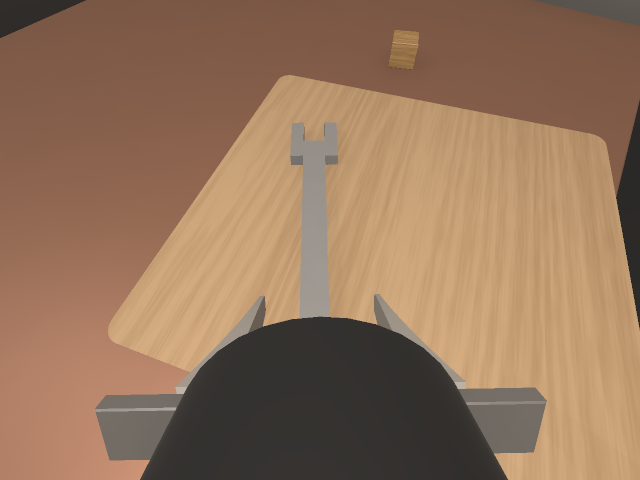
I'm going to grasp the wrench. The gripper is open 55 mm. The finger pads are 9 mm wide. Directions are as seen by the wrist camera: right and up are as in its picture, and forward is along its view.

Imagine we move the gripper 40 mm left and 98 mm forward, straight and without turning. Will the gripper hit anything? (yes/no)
no

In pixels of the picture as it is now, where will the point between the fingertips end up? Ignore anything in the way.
(270, 278)

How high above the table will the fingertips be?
28 mm
